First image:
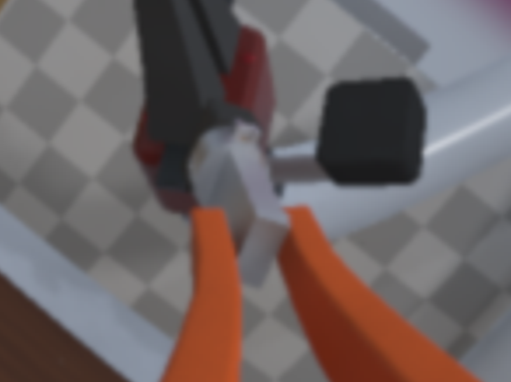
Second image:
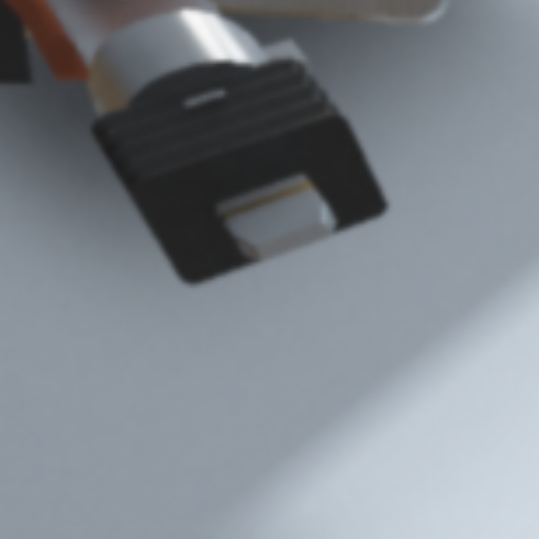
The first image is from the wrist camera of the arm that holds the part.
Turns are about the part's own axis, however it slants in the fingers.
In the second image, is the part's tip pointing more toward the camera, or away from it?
Toward
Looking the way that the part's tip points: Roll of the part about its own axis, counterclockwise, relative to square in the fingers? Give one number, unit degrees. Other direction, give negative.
-20
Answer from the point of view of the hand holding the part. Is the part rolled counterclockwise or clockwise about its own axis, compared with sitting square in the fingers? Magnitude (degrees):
Clockwise, 20°
